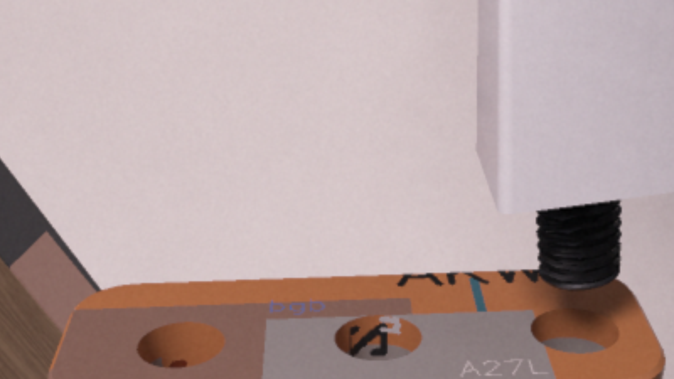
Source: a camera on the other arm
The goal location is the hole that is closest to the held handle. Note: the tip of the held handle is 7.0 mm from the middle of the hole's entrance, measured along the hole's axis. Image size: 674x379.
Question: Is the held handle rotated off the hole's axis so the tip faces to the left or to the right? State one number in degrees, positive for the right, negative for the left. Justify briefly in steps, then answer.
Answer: Tip at (579, 272)
20 mm back along its center line: (576, 111)
If it were straight, that would be at (596, 111)
The difference has a component of 20.2 px to the left
At about 9.23 px/mm, that's 20.2 / 9.23 = 2.2 mm
Its back end leans asin(2.2 / 20) = 6° that way, so its tip points to the right
Answer: 6
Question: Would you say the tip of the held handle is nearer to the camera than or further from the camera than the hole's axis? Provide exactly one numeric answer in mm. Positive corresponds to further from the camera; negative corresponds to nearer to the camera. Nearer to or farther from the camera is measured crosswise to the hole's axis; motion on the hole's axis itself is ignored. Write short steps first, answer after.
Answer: Tip at (579, 272), hole at (574, 330)
Gap along the axis ≈ 7.0 mm
Pushed straight in, it lands at (574, 322)
Its miss has a component of 7.2 px further from the camera
Scale that way ≈ 4.08 px/mm
Offset = 7.2 / 4.08 = 1.8 mm
Answer: 1.8
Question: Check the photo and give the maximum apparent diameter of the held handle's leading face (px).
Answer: 81 px
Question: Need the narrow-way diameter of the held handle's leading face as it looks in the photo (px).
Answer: 37 px
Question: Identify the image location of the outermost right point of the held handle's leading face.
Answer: (620, 272)
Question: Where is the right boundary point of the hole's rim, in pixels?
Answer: (619, 334)
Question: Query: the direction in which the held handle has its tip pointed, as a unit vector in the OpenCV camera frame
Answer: [0.13, 0.83, 0.54]
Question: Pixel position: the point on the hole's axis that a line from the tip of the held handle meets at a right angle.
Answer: (580, 279)
